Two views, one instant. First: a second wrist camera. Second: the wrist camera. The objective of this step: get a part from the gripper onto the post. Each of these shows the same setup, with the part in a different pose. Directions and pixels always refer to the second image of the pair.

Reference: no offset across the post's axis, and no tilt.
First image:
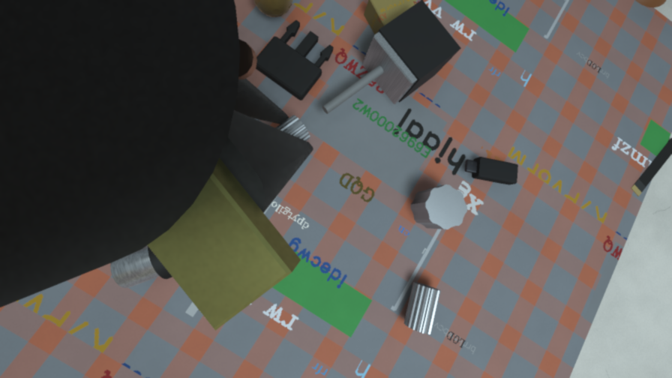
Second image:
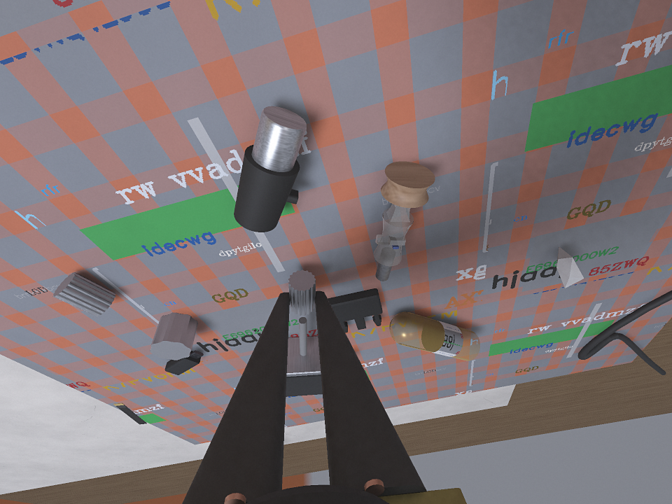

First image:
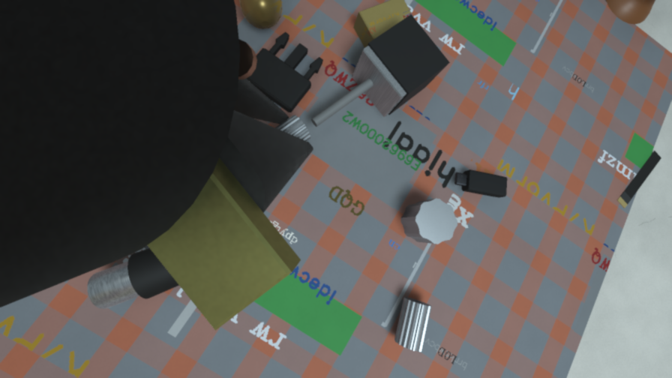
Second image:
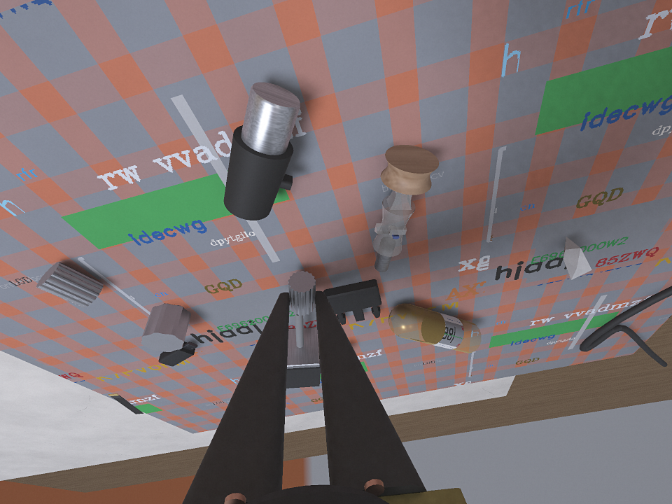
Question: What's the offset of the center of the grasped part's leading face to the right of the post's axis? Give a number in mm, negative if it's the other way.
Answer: 2.3
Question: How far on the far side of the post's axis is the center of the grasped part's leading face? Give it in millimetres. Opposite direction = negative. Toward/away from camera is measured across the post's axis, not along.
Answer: 0.5
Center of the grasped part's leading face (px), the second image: (302, 305)
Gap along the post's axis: 6.9 mm

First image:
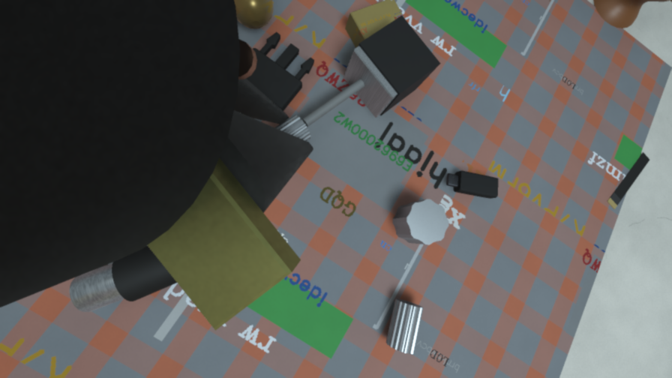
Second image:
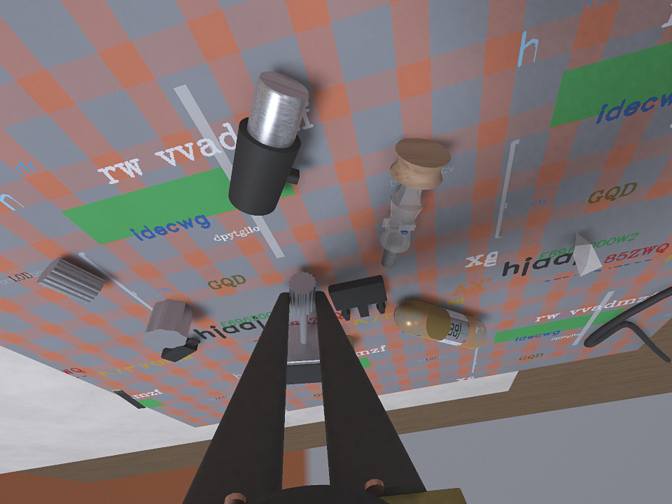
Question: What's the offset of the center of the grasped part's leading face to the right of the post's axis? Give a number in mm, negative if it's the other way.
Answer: -0.7
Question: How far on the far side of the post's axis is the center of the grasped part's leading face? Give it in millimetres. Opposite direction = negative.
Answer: 0.9
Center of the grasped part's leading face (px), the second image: (302, 305)
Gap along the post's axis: 2.3 mm
